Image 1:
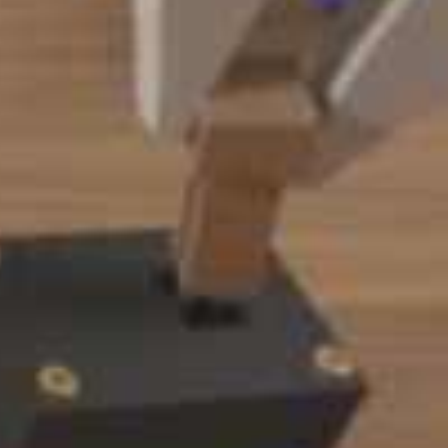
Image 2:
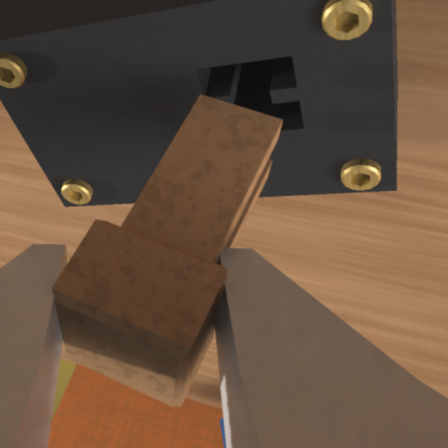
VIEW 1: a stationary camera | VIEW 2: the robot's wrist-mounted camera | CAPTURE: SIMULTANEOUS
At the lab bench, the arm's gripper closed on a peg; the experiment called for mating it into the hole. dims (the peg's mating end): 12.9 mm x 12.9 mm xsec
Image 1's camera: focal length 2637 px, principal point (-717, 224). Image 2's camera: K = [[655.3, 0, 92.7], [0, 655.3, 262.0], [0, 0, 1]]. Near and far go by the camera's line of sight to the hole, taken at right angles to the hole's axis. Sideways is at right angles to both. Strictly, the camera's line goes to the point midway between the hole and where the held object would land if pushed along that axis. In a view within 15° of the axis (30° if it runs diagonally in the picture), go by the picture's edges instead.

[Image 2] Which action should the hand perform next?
Tilt the peg's rear end 13° right, pivoting on its leading end. Twist it 19° counterclockwise, as seen from its rear end. Shift the peg 1.2 mm right and 1.2 mm to the near side. Then push it straight in.
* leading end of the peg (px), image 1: (213, 273)
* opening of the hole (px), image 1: (204, 298)
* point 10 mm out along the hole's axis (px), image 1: (225, 258)
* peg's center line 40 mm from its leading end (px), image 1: (251, 98)
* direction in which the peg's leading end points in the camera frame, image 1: [0.08, 0.75, 0.66]
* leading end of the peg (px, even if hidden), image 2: (236, 134)
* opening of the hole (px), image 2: (251, 99)
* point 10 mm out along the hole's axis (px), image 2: (243, 144)
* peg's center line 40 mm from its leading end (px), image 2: (125, 341)
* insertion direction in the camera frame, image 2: [0.25, -0.81, 0.53]
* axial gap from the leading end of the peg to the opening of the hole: 7.0 mm
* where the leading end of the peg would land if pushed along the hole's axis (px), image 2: (242, 104)
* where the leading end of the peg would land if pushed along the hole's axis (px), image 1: (198, 301)
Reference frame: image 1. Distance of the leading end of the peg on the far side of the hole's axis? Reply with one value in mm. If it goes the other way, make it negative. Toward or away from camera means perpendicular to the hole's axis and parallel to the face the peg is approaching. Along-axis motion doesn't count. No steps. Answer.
-1.6
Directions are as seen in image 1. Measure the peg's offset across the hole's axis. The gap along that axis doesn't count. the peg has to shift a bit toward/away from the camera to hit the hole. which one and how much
away, 1.6 mm
